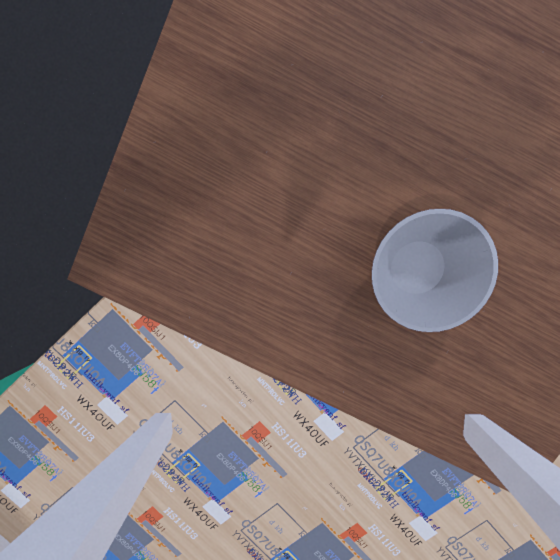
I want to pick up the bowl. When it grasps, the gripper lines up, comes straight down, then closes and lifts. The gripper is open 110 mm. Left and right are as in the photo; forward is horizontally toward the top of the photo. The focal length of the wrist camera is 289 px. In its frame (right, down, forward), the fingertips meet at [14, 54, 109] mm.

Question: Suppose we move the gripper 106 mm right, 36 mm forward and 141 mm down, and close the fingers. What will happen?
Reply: It's held firmly, and lifts cleanly.

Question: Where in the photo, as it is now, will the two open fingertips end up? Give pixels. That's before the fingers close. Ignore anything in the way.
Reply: [361, 276] and [495, 275]
